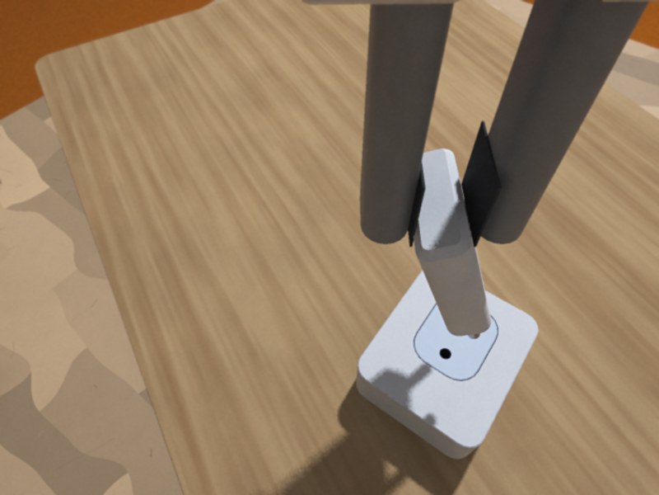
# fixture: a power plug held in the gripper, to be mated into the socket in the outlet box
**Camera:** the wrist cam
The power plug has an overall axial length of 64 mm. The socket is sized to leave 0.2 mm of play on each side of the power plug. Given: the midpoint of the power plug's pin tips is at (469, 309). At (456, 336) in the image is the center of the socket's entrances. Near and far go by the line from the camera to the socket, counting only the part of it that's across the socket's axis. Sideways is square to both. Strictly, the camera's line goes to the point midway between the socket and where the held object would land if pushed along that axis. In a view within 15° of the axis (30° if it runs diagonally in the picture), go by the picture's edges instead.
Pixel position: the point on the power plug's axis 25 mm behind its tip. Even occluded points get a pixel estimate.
(458, 273)
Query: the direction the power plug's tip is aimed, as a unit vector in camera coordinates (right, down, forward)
[0.37, 0.56, 0.74]
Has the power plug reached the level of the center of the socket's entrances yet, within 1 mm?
No
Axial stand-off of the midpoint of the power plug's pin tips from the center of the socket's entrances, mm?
31.3 mm
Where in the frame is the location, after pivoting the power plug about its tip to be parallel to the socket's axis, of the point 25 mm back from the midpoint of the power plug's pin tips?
(488, 274)
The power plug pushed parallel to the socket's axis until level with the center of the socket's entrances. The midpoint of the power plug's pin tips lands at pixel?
(452, 343)
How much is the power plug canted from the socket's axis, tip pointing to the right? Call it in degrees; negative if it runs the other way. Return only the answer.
19
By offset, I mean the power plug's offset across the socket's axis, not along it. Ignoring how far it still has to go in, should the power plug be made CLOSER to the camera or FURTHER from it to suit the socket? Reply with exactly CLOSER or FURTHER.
FURTHER
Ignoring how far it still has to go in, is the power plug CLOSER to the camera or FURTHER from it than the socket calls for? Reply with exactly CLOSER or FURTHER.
CLOSER
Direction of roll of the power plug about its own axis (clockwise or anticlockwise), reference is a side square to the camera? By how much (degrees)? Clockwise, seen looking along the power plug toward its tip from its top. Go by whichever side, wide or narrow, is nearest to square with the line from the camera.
6° clockwise
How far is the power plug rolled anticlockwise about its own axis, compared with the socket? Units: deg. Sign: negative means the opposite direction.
35
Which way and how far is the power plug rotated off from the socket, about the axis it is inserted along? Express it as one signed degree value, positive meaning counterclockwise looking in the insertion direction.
+35°
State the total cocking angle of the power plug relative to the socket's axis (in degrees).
21
